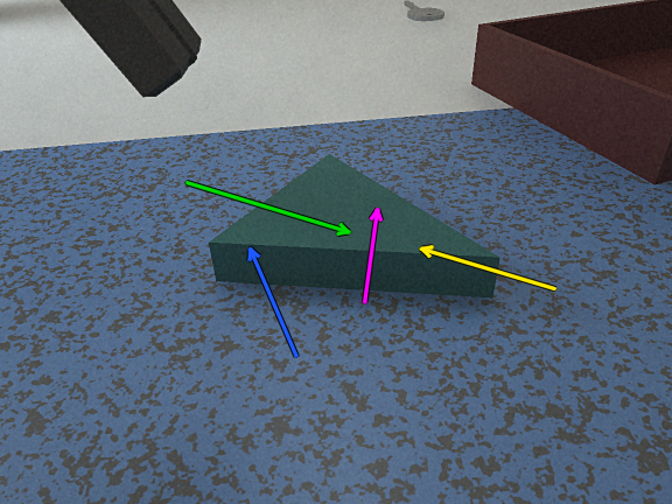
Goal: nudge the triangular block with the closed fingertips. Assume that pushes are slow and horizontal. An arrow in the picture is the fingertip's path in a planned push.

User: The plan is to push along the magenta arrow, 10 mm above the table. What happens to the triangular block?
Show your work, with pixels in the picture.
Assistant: The push goes from (364, 302) to (377, 210).
In the picture, it goes mostly up.
The center of mass is at (341, 230). Projected to the push's height, it's at (341, 225).
The push's line passes right of the center of mass.
Pushing up, right of the center of mass, turns it counterclockwise.
Answer: It slides, and turns counterclockwise by about 25° (seen from above).
